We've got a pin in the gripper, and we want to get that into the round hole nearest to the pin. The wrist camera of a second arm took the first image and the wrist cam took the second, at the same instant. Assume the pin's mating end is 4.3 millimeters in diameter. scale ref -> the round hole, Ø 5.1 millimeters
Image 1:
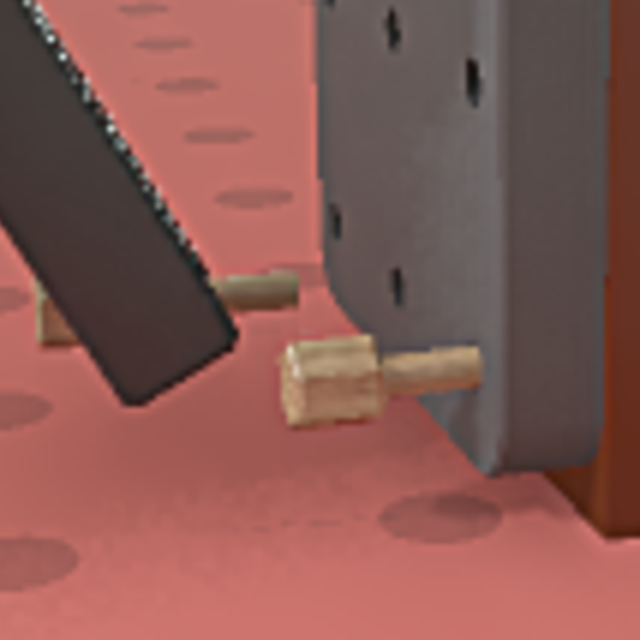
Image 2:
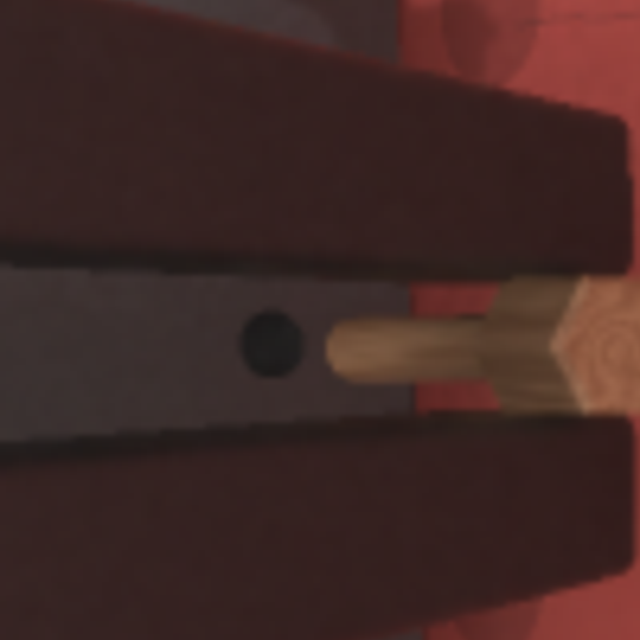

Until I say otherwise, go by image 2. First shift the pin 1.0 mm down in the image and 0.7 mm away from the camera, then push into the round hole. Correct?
No. That move goes the wrong way. Swing the pin's tail end 3° up in the image, pivoting on its tip. Shift the pin 1.0 mm up in the image and 0.7 mm away from the camera. Then guide it straight in.
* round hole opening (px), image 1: [398, 287]
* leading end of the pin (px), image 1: [296, 290]
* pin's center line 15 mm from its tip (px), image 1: [167, 300]
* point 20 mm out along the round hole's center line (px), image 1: [229, 304]
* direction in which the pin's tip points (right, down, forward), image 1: [0.96, -0.09, 0.25]
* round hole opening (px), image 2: [272, 344]
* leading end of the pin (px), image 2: [354, 348]
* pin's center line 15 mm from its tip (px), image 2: [480, 347]
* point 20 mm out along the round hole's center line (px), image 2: [428, 326]
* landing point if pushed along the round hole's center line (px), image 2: [265, 358]
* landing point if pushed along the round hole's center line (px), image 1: [395, 279]
